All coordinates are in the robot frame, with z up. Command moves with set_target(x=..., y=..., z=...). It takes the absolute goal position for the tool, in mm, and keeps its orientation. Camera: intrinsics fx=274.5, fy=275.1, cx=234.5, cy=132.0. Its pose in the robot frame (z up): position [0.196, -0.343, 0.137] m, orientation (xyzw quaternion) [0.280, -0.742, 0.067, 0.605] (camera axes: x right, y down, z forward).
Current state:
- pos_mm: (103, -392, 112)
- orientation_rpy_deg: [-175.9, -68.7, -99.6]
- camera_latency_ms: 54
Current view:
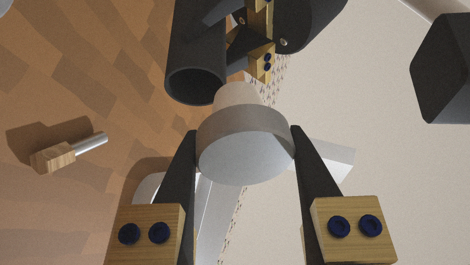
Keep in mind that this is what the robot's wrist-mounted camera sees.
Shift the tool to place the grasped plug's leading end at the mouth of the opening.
set_target(x=99, y=-396, z=90)

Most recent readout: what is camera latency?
54 ms
